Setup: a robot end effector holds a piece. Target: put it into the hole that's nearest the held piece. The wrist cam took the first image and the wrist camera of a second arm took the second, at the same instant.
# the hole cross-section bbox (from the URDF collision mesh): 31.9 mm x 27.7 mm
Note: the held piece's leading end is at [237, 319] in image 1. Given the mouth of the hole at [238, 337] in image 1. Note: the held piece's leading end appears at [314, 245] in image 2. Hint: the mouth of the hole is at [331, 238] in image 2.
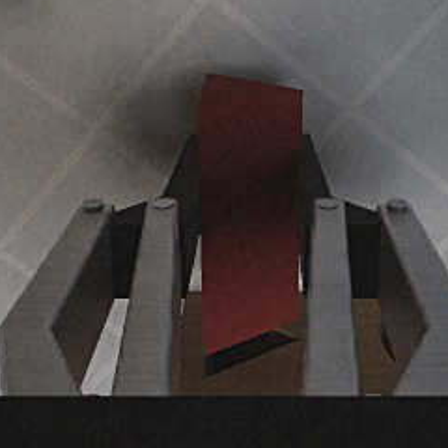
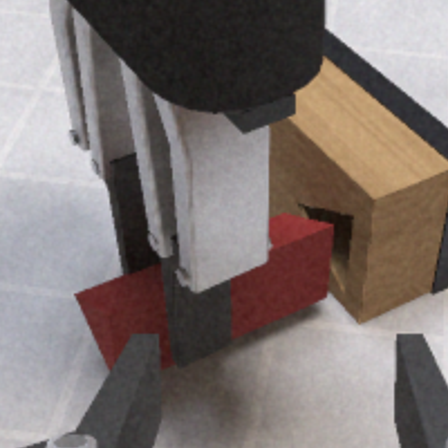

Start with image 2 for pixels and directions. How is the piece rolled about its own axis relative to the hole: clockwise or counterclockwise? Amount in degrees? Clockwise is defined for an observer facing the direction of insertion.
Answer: 0.0 deg

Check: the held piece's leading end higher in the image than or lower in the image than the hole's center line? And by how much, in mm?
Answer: lower, 0.1 mm
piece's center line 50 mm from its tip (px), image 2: [173, 303]
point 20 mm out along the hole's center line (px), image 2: [277, 260]
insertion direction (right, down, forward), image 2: [0.84, -0.34, 0.43]
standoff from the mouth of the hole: 6.4 mm
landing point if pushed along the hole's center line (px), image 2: [331, 238]
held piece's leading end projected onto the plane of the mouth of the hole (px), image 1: [238, 337]
